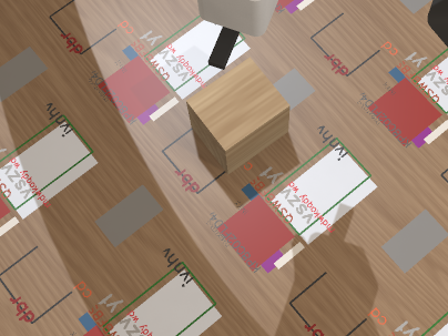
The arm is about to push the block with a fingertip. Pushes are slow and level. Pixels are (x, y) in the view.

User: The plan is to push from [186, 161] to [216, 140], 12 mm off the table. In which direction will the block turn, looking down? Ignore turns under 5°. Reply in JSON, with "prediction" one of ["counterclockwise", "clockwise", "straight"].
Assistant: {"prediction": "straight"}
